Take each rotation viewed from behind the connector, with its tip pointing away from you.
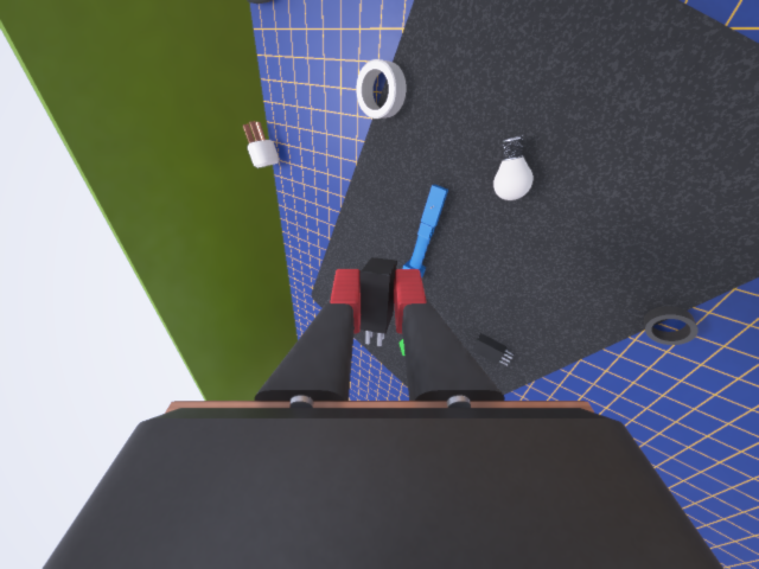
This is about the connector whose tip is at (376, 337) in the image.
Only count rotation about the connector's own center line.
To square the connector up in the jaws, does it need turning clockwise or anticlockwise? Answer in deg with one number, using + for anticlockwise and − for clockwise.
13.8
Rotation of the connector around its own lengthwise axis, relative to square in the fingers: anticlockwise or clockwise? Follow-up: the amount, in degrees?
clockwise, 13.8°
